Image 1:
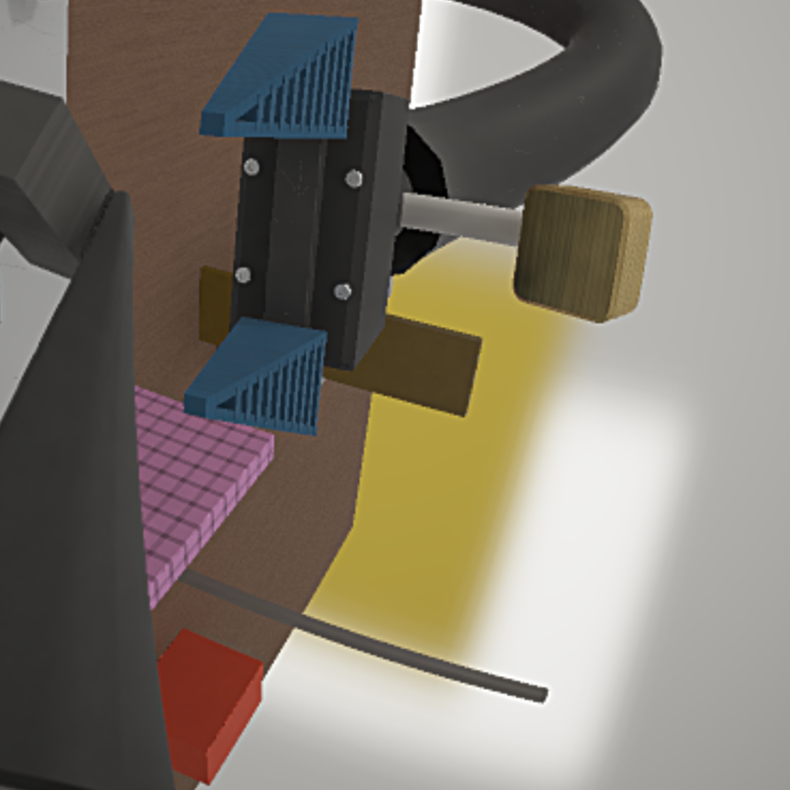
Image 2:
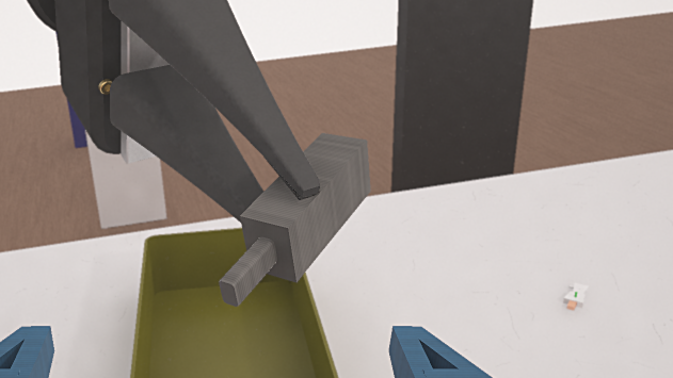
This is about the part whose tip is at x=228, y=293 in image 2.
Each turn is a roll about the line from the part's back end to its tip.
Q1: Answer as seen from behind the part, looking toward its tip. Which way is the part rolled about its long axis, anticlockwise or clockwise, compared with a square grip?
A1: Clockwise
